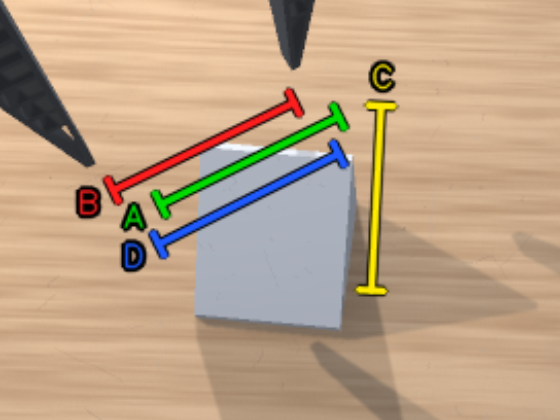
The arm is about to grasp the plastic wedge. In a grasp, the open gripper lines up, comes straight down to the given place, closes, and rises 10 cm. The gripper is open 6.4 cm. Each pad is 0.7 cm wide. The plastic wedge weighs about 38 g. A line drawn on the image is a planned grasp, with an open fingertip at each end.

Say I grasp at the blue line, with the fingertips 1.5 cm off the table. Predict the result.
It slips out as the fingers close.
